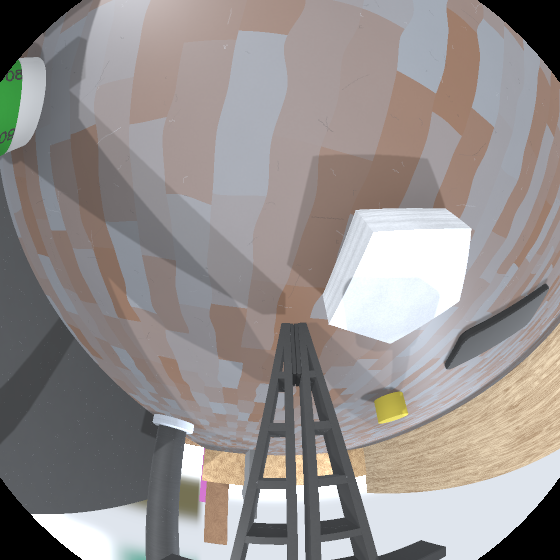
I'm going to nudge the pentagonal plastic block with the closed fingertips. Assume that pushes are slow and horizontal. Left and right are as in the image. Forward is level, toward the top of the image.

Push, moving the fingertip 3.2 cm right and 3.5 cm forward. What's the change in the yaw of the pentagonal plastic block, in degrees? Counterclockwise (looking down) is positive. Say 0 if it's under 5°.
-25
